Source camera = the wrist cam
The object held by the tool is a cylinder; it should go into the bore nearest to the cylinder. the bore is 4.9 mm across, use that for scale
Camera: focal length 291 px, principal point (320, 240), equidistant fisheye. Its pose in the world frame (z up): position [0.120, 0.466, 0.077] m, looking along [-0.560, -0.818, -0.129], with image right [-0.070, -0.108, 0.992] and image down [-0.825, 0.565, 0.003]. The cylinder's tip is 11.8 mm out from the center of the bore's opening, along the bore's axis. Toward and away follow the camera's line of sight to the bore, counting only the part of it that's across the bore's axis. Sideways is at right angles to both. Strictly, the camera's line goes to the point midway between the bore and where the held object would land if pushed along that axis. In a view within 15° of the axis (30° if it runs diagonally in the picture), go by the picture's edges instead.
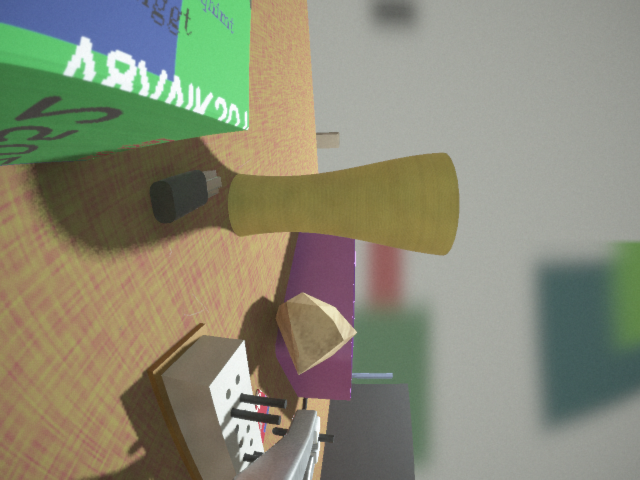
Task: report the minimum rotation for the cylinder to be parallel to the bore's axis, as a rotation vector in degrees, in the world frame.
[3, -1, 0]

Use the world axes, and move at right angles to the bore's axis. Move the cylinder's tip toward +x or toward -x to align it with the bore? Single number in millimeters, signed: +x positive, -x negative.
2

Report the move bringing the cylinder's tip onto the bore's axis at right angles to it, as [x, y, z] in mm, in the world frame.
[2.1, 2.0, 0.0]

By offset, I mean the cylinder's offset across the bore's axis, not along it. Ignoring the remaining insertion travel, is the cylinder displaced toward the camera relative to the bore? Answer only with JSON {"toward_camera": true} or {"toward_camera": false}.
{"toward_camera": false}

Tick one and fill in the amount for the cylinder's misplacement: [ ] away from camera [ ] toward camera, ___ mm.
Away from camera, 3 mm

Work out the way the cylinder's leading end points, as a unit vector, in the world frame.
[-0.02, -0.05, -1.00]

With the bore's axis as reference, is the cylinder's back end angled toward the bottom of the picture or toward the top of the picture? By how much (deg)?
2° down

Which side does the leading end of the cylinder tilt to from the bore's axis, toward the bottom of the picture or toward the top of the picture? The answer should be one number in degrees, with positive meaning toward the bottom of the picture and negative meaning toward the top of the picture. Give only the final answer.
-2

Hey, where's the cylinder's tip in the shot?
(272, 430)

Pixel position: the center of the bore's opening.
(248, 429)

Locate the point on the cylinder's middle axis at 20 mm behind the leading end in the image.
(311, 436)

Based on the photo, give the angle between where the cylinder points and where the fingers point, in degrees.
85

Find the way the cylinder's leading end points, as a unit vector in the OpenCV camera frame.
[-0.98, -0.01, 0.18]

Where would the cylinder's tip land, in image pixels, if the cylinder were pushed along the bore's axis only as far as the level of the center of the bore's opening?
(250, 426)

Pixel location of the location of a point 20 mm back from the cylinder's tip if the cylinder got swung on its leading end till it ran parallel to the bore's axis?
(311, 435)
